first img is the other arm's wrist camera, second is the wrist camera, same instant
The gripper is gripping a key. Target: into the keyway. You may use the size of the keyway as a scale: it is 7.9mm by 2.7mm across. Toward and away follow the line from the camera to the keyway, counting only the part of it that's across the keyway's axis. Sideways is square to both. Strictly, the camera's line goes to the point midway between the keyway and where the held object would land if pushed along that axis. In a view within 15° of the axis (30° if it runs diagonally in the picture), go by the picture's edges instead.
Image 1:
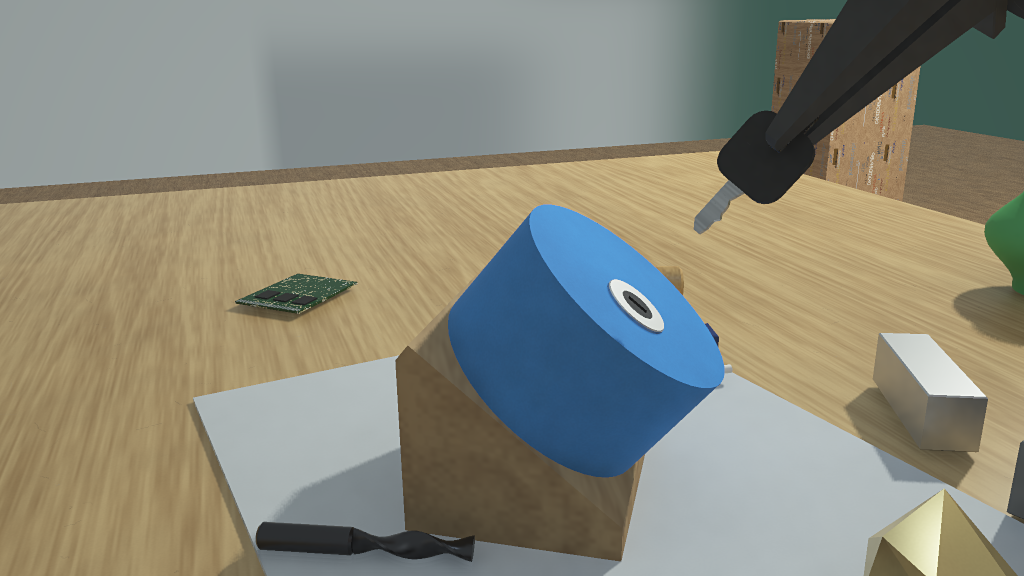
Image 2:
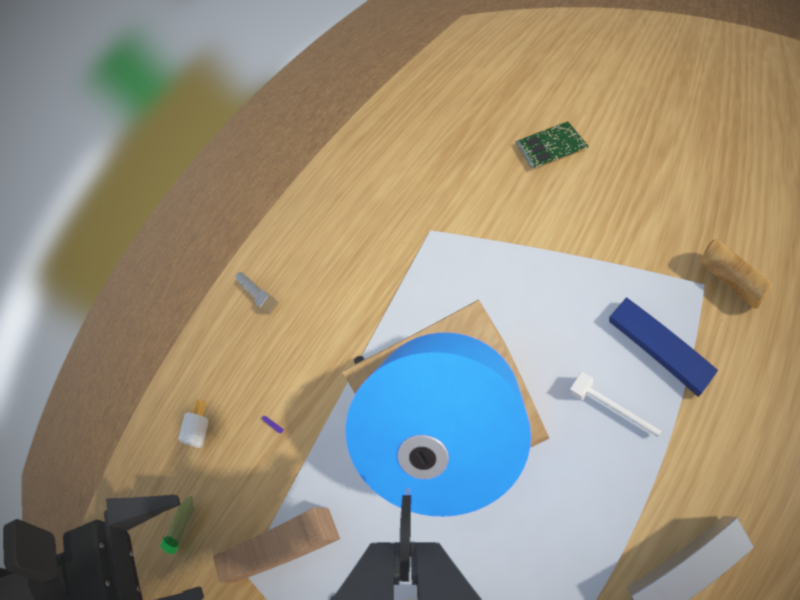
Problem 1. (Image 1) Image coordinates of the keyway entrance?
[637, 304]

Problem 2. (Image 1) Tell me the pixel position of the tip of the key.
[696, 232]

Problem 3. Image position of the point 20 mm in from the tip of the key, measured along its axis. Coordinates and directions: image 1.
[740, 184]

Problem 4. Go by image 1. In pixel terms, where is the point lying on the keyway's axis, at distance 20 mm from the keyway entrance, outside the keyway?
[677, 262]

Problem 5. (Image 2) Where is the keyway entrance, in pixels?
[422, 458]

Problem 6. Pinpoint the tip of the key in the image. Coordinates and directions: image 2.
[408, 491]

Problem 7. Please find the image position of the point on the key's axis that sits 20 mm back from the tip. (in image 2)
[406, 519]

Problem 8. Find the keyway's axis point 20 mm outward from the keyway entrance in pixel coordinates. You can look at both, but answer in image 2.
[415, 480]

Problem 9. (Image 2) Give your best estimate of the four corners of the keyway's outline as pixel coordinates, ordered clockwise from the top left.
[416, 452], [421, 450], [429, 463], [424, 465]

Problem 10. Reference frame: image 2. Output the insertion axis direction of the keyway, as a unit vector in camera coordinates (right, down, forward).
[0.20, -0.10, 0.97]

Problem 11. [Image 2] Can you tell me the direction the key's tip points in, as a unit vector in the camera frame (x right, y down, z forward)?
[0.04, -0.01, 1.00]

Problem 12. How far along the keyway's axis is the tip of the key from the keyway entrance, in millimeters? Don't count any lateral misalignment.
31.7 mm

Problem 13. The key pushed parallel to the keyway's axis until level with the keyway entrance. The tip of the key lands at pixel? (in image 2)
[420, 454]

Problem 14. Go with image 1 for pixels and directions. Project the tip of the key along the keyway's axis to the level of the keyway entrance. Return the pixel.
[632, 299]

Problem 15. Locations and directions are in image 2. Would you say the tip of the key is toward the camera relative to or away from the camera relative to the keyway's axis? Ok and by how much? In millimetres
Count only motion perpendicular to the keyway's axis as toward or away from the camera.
1.9 mm toward

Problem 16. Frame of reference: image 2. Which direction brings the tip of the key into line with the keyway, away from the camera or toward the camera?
Away

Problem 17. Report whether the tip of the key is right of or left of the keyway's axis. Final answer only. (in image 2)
Left

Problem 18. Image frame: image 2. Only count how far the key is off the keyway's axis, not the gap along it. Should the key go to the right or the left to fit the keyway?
It should go to the right.

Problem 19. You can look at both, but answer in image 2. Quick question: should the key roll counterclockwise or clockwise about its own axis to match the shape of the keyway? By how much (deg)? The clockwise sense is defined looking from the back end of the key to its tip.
29 degrees counterclockwise

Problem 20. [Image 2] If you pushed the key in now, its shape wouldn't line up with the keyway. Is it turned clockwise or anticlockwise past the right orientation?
It's turned clockwise past it.

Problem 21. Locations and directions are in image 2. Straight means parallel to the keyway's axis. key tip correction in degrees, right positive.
8

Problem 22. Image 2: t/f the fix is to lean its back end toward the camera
false

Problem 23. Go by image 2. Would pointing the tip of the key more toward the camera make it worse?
No

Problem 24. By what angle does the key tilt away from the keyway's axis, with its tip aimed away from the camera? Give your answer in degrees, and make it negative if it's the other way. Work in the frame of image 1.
-10

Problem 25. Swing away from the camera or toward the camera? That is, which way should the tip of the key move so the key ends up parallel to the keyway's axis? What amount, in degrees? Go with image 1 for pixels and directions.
10 degrees away
